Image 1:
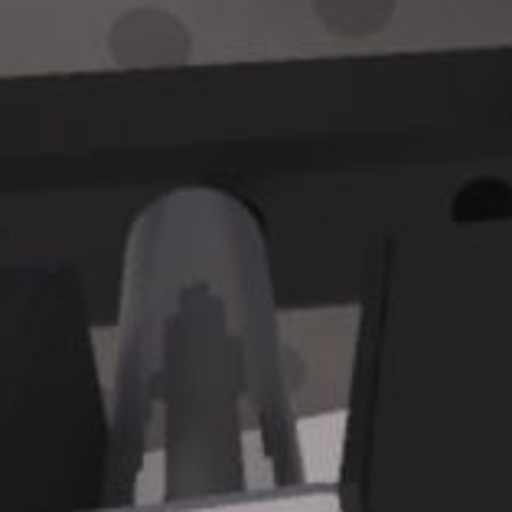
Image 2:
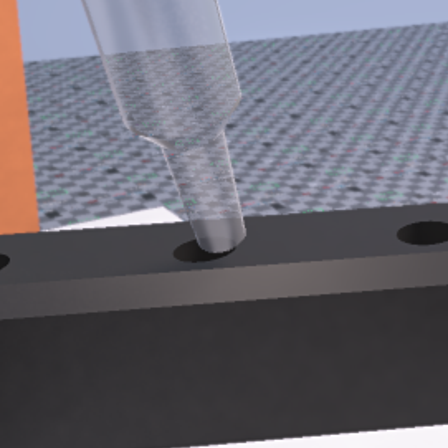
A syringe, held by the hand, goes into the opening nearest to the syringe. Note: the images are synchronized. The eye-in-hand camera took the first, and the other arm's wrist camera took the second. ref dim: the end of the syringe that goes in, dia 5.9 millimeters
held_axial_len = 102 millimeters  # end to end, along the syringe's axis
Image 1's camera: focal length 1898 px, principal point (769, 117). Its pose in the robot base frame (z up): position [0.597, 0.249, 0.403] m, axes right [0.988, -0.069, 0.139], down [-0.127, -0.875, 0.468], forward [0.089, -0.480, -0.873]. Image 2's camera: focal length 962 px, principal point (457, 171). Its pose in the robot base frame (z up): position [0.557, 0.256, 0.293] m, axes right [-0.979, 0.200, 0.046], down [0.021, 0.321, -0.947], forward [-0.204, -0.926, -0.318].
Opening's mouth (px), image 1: (229, 228)
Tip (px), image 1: (194, 210)
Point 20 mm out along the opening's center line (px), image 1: (225, 353)
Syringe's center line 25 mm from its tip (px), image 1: (197, 282)
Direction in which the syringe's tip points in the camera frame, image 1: [-0.29, -0.17, 0.94]
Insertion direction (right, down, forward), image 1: [-0.23, -0.46, 0.86]
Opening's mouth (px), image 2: (205, 249)
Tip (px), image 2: (222, 236)
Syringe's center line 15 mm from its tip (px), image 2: (184, 110)
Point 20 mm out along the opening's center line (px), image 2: (178, 59)
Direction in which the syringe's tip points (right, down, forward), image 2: [0.08, 0.80, 0.60]
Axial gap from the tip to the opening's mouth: 2.8 mm
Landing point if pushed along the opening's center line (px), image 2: (225, 262)
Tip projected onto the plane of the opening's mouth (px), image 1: (195, 194)
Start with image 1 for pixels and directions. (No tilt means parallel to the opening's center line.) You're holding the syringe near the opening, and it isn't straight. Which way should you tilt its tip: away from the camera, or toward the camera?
toward
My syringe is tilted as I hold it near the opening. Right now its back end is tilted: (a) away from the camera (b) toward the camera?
b
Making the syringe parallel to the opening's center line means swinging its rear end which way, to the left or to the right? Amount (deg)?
Left, 2°
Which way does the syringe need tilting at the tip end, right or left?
Right
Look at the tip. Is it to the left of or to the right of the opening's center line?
Left
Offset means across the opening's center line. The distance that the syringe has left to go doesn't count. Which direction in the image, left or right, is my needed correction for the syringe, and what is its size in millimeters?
Right, 3.1 mm
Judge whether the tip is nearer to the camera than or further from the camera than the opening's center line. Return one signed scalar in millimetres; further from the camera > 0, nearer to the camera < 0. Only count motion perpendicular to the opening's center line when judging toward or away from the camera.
-3.4
